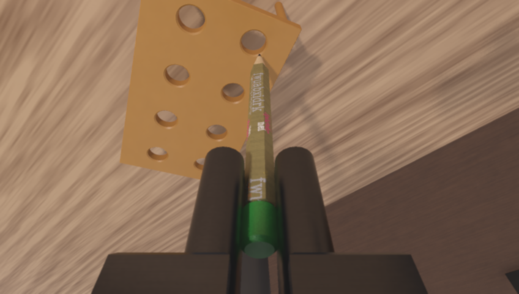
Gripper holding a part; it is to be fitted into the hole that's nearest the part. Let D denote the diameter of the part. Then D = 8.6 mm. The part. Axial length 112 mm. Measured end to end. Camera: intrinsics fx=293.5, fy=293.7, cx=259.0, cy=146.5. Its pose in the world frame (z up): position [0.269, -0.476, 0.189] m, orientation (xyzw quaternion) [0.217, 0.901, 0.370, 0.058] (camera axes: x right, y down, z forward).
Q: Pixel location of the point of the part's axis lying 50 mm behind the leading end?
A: [259, 104]

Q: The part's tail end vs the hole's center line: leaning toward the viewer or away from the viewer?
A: Toward

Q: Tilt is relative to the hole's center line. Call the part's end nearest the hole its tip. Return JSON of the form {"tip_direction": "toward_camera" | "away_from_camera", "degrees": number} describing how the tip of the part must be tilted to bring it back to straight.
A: {"tip_direction": "toward_camera", "degrees": 6}

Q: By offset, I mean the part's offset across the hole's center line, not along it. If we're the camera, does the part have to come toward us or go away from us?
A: toward us

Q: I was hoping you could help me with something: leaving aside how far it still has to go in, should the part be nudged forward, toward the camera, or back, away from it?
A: forward

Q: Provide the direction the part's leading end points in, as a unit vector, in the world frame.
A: [-0.01, 0.11, -0.99]

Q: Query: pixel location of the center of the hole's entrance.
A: [253, 43]

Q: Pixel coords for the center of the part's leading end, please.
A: [259, 54]

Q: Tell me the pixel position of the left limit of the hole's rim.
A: [241, 45]

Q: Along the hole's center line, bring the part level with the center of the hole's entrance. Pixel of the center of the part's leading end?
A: [259, 51]

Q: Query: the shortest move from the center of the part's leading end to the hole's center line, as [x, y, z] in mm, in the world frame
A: [0.5, -5.1, 0.0]

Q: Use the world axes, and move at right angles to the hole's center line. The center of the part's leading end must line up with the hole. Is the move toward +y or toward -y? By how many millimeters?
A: -y, 5.1 mm

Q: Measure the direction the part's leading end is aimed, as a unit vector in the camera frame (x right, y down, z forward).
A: [0.00, -0.62, 0.78]

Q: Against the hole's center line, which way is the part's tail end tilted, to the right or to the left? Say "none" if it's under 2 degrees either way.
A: Left

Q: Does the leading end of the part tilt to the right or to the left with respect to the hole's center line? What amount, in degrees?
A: Right, 3 degrees
